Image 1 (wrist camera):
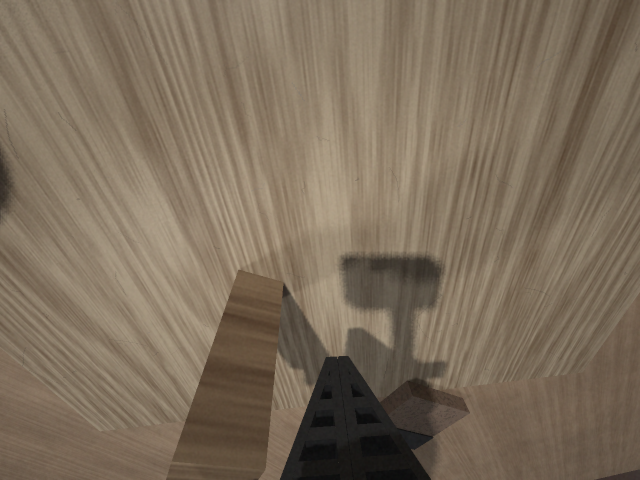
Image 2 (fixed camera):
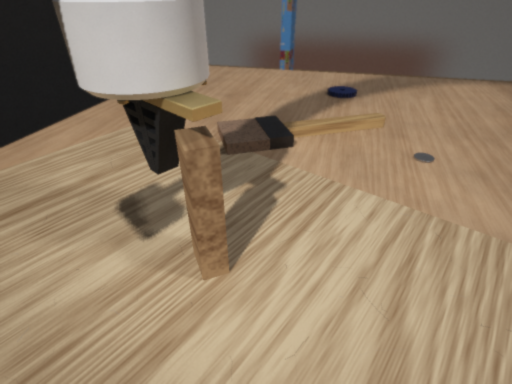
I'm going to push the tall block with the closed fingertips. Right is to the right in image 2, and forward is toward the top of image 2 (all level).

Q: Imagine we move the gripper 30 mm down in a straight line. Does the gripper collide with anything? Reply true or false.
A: true
